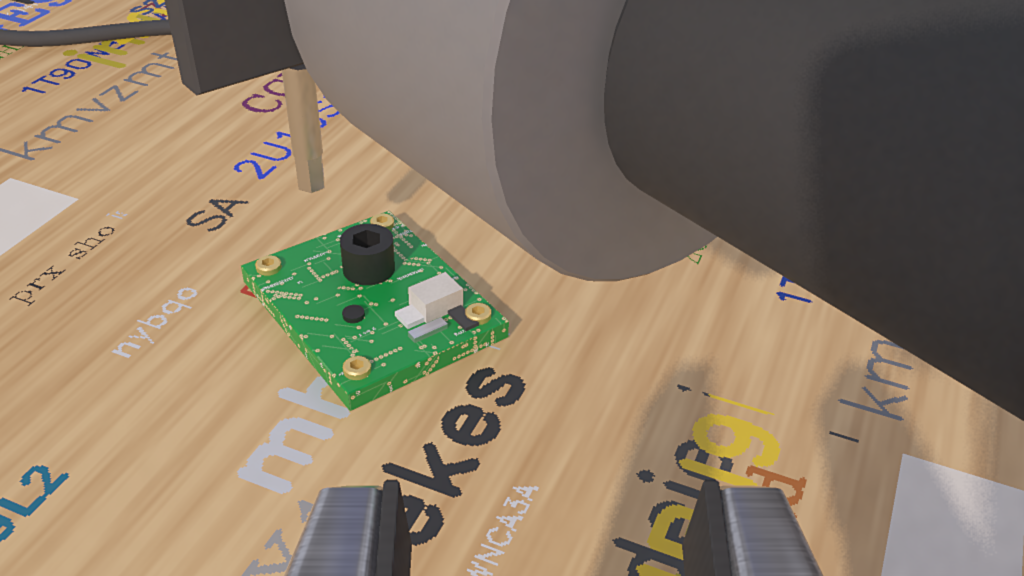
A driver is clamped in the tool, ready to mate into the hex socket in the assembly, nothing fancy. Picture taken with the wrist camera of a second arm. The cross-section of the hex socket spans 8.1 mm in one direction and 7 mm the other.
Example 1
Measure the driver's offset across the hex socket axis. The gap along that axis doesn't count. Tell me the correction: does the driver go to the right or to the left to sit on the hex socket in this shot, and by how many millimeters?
To the right, 12.3 millimeters
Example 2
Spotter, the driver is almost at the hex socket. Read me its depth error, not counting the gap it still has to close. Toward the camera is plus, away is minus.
-7.4 mm
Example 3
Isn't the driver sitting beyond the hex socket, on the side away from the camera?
Yes
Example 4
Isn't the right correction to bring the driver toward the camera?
Yes
